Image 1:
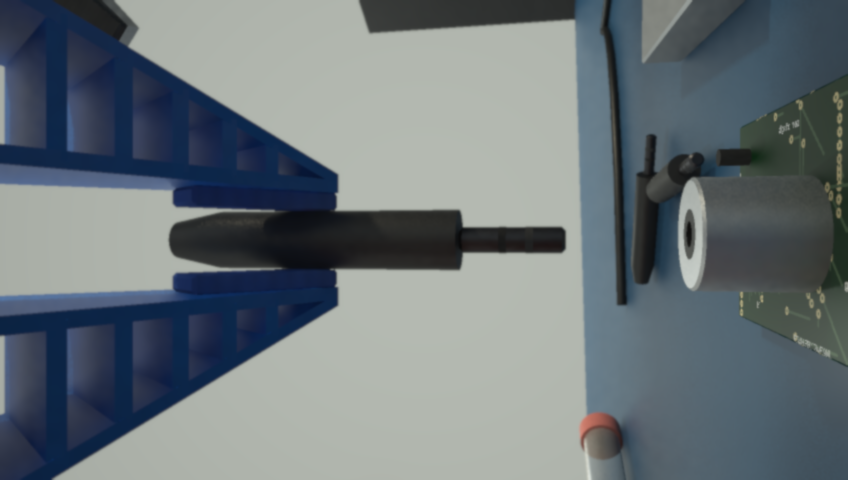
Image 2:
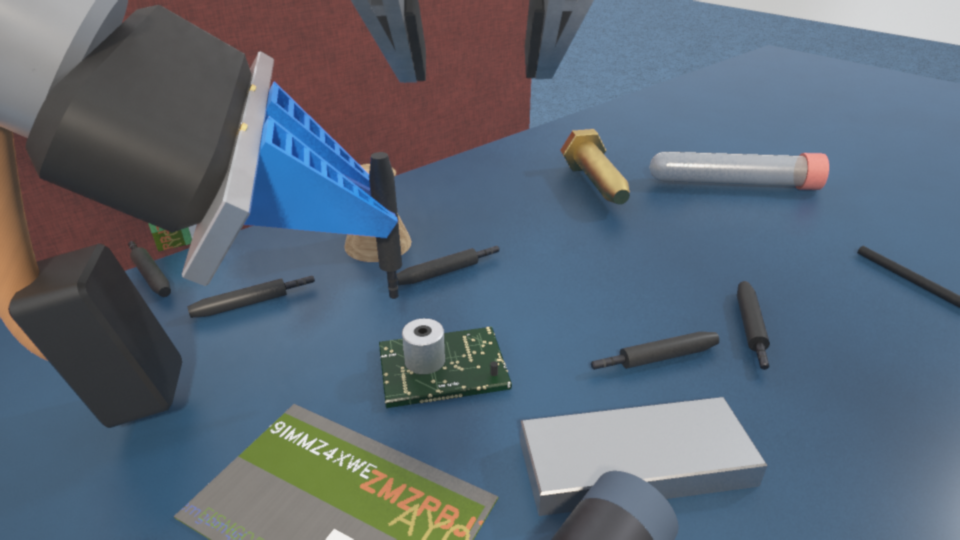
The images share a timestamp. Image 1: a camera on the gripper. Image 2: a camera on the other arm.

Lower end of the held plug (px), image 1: (565, 240)
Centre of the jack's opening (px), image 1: (689, 234)
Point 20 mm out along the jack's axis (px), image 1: (544, 234)
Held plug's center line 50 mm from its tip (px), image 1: (214, 240)
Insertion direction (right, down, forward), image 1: [0.98, 0.00, -0.19]
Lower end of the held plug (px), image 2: (394, 297)
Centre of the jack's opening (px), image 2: (422, 330)
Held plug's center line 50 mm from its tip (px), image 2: (381, 172)
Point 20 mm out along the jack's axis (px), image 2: (419, 288)
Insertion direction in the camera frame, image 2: [0.01, 0.83, 0.56]
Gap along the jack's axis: 17.2 mm
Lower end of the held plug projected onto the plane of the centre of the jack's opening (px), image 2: (397, 333)
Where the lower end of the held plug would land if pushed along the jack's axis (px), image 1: (706, 240)

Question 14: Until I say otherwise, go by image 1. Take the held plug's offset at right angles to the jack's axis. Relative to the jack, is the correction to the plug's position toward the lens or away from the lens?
Away from the lens

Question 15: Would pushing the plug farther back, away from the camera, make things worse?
No

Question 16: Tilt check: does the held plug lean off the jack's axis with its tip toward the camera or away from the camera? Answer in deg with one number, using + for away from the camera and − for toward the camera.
0.0

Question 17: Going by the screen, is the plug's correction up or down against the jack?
The correction is up on the screen.

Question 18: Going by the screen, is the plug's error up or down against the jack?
The error is down on the screen.
